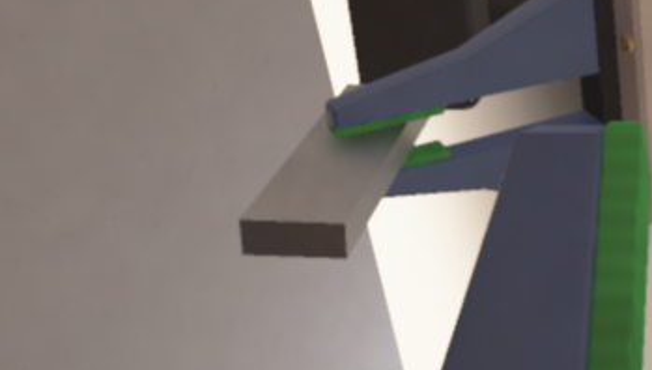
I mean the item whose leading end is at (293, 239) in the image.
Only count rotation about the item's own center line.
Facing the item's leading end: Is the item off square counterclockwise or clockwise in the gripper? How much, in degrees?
4.8° clockwise
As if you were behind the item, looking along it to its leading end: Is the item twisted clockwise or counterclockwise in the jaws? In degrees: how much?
4.8° counterclockwise
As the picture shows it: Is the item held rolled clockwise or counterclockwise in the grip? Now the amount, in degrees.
4.8° clockwise
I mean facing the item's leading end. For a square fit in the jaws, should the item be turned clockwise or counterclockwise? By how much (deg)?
4.8° counterclockwise
